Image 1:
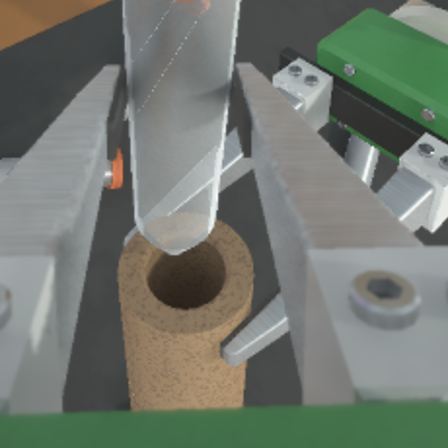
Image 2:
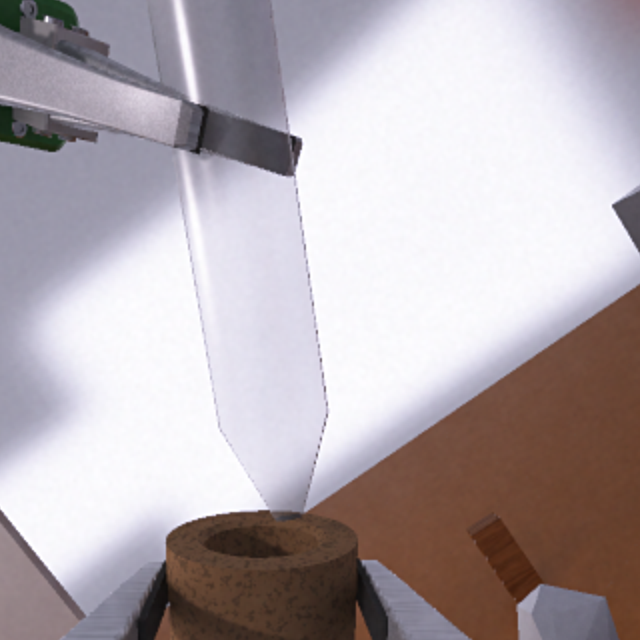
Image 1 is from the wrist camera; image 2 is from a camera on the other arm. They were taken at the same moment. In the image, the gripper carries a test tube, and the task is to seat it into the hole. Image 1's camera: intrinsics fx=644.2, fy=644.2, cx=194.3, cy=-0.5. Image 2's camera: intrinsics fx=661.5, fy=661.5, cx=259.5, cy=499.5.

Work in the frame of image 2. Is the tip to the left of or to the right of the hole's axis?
right

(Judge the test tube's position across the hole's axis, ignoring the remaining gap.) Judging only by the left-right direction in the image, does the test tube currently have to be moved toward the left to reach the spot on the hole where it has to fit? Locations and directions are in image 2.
Yes

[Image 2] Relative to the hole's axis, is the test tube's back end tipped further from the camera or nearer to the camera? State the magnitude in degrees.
5.1 degrees further

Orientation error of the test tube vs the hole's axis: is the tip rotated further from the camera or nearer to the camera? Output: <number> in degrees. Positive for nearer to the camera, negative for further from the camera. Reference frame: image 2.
5.1
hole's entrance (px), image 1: [185, 268]
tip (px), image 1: [174, 246]
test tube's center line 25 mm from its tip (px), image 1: [175, 201]
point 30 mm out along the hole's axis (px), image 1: [185, 199]
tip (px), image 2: [288, 517]
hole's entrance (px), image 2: [261, 536]
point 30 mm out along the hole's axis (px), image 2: [260, 389]
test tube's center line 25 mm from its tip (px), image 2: [269, 395]
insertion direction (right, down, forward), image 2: [0.01, 0.97, 0.25]
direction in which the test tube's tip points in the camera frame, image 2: [0.16, 0.97, 0.16]
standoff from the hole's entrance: 4 mm
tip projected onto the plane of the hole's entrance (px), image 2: [288, 536]
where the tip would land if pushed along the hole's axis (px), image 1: [174, 254]
